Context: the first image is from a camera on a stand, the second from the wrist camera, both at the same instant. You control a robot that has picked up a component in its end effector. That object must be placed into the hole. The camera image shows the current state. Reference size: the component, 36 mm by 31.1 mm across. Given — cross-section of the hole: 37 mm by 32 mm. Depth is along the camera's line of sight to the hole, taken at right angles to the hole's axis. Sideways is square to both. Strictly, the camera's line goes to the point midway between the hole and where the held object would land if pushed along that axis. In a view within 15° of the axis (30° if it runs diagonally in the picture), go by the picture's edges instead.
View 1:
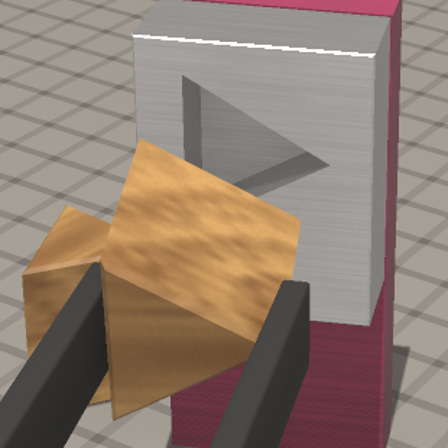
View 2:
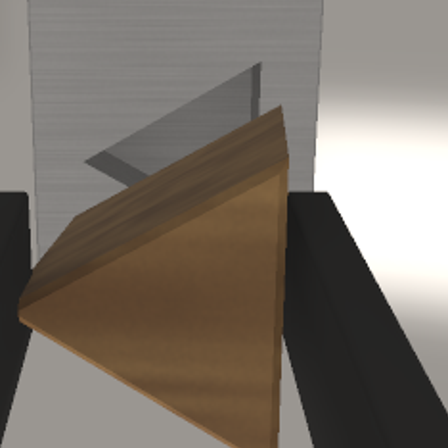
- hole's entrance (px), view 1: (232, 156)
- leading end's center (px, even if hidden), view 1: (197, 214)
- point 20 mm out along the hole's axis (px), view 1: (209, 200)
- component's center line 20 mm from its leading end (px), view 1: (183, 272)
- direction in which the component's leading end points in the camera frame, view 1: [-0.01, -0.47, 0.88]
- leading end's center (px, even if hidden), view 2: (209, 219)
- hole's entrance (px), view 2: (199, 162)
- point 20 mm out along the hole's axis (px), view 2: (205, 195)
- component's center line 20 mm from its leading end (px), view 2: (200, 257)
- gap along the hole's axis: 28 mm
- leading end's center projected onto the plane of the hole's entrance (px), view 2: (200, 168)
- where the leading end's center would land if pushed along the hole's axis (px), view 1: (231, 152)

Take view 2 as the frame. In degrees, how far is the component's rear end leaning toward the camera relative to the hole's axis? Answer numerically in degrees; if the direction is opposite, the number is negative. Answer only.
6

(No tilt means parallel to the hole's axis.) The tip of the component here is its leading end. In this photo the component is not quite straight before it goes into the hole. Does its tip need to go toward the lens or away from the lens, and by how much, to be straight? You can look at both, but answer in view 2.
Toward the lens, 6°

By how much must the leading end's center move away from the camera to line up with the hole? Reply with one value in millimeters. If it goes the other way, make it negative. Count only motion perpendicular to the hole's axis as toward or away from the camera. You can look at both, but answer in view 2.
-1

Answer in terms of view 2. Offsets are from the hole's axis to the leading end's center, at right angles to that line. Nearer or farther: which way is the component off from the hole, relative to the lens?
Farther

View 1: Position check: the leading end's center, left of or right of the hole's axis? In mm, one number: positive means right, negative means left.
-1

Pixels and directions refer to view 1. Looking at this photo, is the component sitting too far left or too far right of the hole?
It's sitting too far left.

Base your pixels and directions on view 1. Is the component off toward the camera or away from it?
toward
